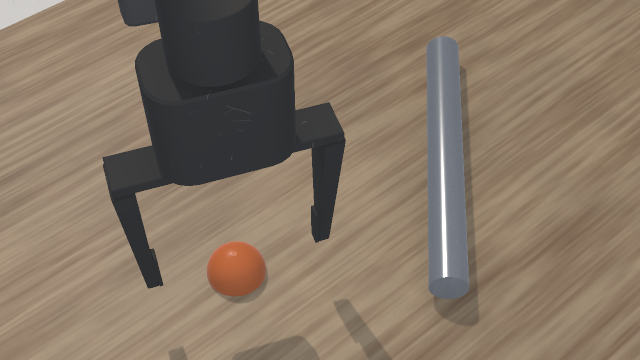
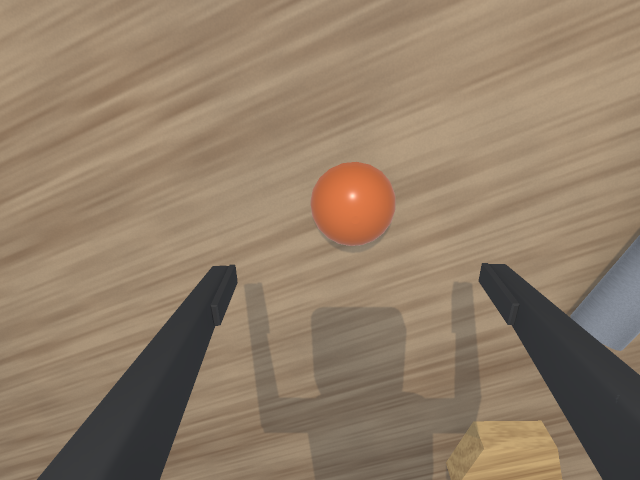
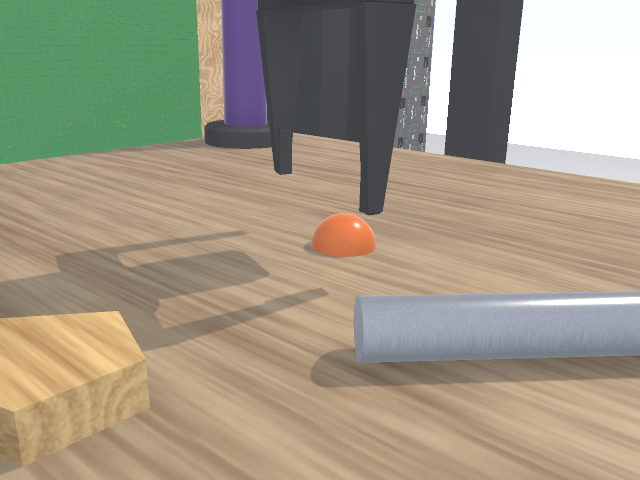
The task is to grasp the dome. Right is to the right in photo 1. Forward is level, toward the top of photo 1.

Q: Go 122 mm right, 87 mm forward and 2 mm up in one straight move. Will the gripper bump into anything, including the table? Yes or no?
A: No
